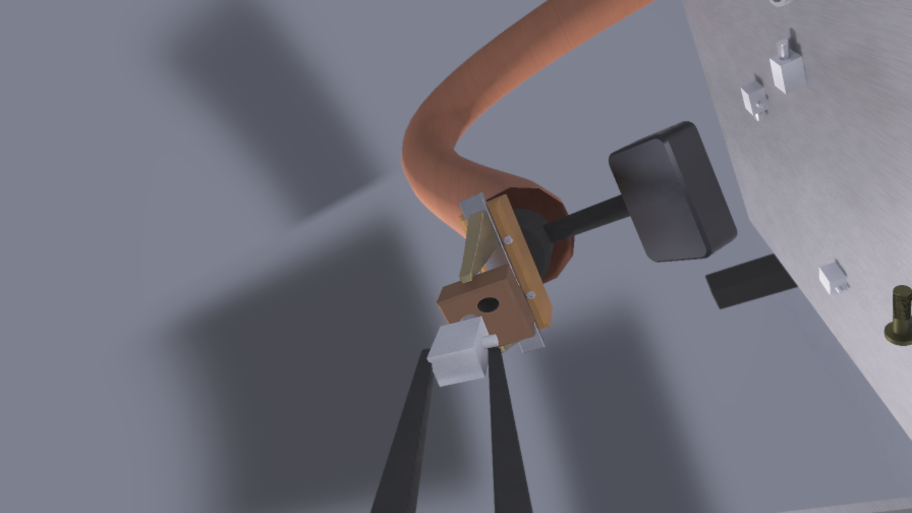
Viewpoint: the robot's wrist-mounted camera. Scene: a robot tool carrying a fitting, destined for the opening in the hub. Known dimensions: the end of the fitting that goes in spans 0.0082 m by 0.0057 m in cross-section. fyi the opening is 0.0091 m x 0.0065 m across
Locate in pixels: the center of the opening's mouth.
[488, 305]
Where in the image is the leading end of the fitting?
[470, 320]
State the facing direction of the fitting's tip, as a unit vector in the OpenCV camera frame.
[0.19, -0.37, 0.91]
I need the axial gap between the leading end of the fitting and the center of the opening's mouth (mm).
15.6 mm
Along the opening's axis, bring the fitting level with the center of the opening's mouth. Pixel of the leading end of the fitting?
[475, 300]
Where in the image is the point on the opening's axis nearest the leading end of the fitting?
[484, 325]
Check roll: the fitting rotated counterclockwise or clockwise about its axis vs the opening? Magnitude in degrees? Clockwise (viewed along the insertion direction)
clockwise, 4°
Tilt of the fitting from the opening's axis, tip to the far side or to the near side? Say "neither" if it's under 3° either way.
neither
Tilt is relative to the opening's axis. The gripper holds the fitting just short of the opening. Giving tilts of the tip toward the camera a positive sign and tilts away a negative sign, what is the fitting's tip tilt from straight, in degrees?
-2°
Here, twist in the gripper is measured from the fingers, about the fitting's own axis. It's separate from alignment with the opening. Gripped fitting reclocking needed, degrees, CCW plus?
-18°
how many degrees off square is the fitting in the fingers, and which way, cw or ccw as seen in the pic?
18° ccw
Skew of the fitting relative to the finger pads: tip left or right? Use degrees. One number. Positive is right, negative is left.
8
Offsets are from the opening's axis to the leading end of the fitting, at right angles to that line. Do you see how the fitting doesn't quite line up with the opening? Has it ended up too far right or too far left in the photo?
It's ended up too far left.
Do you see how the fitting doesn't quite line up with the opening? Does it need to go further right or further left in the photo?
It needs to go further right.
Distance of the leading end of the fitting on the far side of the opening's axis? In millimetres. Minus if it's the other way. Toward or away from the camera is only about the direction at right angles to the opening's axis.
-0.8
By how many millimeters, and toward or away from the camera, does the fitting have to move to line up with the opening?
0.8 mm away from the camera.
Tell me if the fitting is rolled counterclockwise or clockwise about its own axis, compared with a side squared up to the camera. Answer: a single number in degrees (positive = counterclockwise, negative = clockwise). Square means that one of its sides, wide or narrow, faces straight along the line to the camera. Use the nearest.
36
